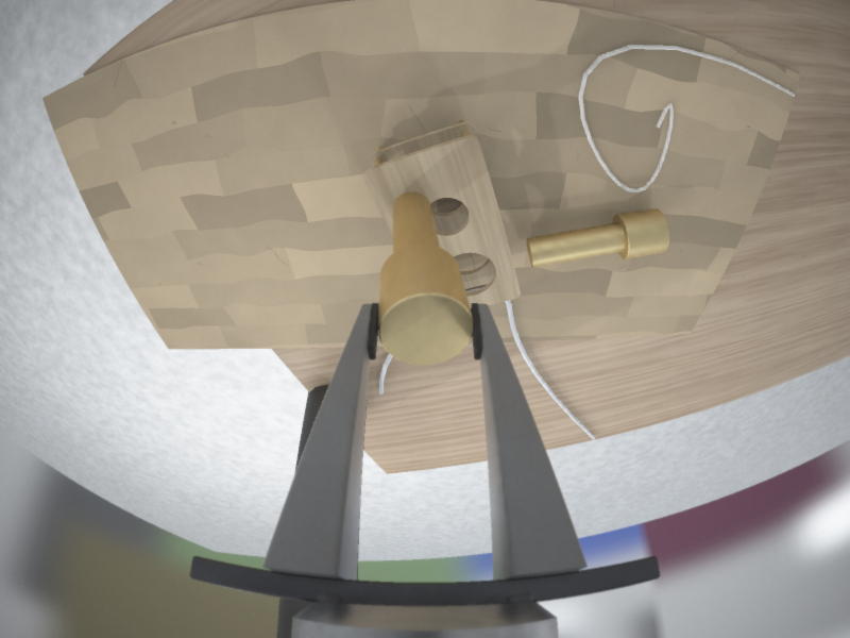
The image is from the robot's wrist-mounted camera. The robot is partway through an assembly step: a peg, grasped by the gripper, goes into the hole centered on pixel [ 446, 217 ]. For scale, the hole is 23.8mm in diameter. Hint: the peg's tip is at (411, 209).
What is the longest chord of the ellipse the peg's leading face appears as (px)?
39
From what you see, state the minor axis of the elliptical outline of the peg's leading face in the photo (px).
35
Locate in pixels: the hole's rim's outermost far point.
(447, 235)
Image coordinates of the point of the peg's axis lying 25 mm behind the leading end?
(414, 231)
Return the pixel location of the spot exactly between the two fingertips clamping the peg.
(424, 308)
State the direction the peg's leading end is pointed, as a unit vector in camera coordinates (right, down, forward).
[-0.08, -0.64, 0.77]
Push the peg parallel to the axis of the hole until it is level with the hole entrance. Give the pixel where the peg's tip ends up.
(411, 205)
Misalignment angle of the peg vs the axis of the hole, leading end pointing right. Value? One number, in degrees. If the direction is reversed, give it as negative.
-3.8
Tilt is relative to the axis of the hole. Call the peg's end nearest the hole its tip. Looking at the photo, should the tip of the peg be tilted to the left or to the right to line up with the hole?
To the right.
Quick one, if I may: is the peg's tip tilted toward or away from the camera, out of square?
Away
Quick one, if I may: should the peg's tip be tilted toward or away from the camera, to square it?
Toward
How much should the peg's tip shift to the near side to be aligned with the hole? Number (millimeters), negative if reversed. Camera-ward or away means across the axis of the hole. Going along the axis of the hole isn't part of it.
-8
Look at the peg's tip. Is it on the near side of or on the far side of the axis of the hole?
near side
